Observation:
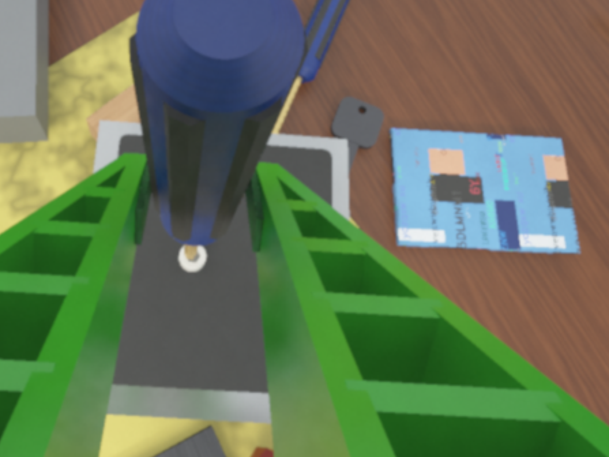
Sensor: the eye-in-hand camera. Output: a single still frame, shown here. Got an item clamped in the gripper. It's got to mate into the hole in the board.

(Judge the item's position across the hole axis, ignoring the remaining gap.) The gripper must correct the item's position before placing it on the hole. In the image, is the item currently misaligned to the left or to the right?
To the left
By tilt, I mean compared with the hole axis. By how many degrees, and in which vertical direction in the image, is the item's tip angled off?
2° up
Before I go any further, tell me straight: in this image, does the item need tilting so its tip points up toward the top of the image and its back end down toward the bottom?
No
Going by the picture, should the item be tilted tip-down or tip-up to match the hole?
tip-down
